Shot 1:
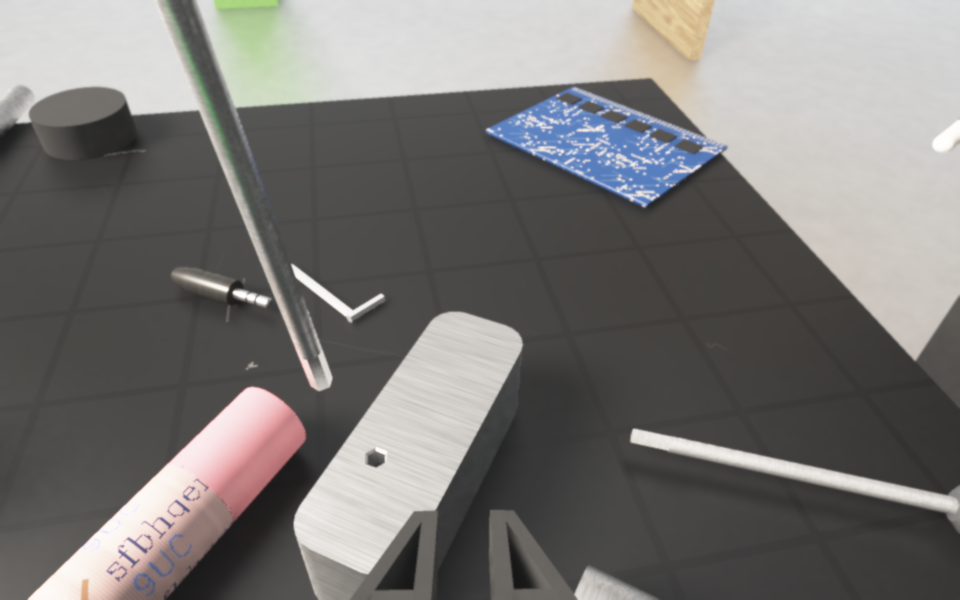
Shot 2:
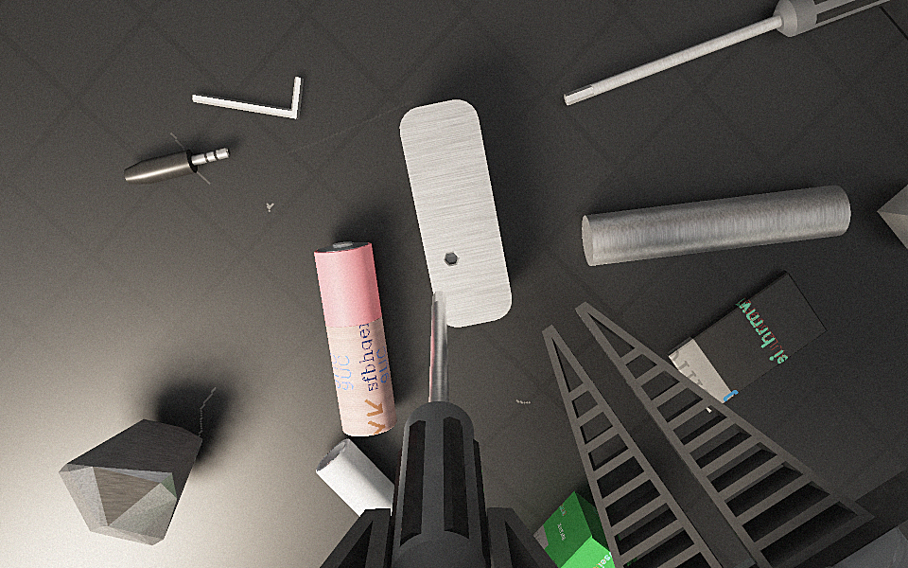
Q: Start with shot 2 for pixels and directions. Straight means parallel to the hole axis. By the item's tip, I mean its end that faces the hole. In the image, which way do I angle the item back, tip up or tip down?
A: Tip down
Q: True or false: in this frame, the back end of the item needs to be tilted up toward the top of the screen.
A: True
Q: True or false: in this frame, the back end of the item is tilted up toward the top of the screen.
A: False
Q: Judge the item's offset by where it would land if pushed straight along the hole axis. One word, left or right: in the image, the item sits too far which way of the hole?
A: left
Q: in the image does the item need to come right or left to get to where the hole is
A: right
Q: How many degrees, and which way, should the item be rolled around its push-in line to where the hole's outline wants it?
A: 12° counterclockwise.
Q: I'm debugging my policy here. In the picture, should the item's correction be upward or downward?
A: Upward
